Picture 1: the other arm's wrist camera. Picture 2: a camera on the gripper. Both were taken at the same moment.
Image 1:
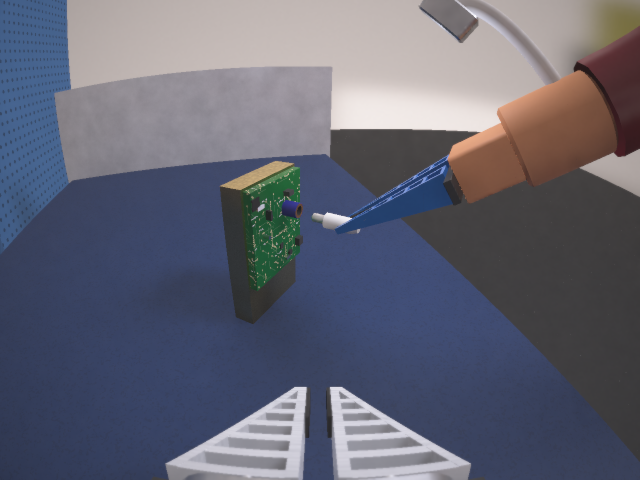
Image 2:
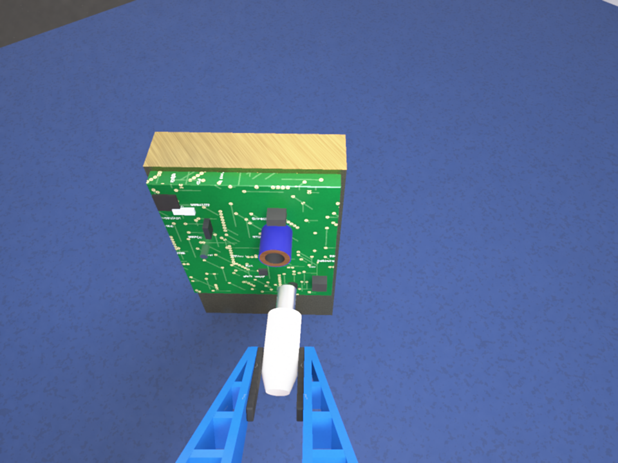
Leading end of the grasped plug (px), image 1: [312, 217]
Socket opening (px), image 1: [299, 210]
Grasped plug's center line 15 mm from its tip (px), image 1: [327, 220]
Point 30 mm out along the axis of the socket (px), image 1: [328, 217]
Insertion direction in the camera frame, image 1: [-0.90, -0.22, 0.39]
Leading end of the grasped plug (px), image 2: [287, 287]
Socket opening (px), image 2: [274, 258]
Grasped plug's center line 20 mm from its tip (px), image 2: [283, 328]
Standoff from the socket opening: 11 mm
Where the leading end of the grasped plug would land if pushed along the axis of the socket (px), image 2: [288, 266]
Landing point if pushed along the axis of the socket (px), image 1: [302, 214]
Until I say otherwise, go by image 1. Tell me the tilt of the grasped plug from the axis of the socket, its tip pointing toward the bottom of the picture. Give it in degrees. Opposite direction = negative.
-1
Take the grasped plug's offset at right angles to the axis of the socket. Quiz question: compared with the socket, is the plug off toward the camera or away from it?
Away from it
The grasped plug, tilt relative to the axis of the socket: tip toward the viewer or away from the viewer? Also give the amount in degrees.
Away, 1°
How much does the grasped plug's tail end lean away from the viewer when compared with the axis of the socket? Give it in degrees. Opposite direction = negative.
-1
